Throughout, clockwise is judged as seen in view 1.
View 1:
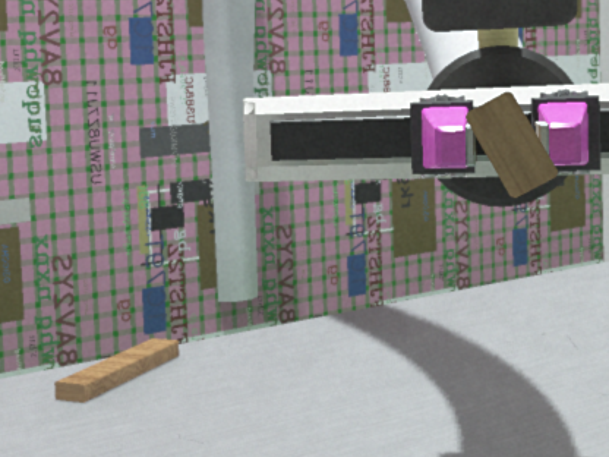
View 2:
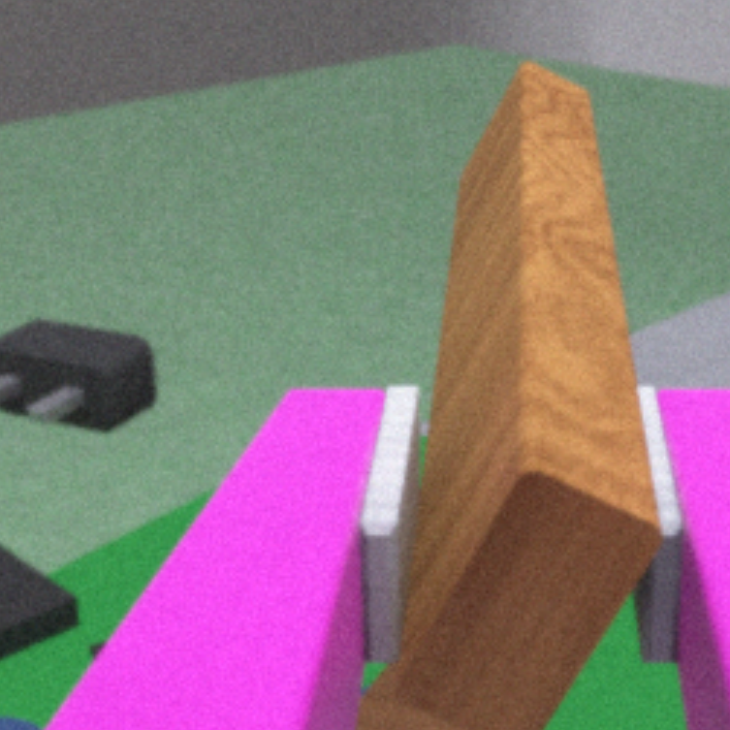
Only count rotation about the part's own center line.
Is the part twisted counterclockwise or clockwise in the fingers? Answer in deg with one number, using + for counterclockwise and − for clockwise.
28
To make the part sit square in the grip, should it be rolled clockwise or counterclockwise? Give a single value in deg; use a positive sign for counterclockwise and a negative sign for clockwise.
-28
